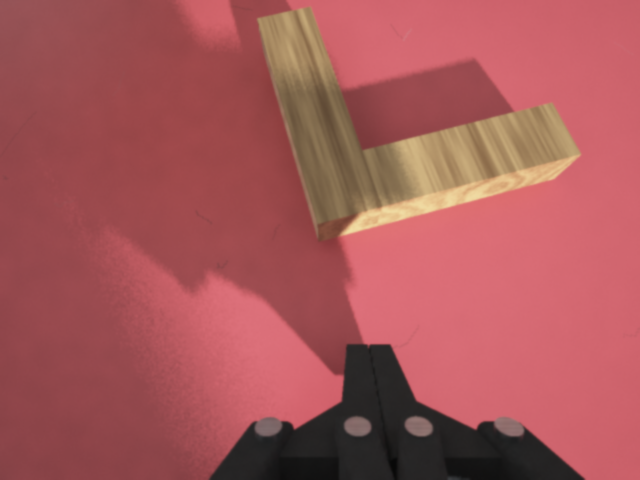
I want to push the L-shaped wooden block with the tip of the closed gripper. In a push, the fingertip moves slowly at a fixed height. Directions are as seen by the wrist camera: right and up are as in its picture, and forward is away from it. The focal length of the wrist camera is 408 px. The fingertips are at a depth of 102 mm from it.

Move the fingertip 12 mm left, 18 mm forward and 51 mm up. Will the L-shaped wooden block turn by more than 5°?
Yes
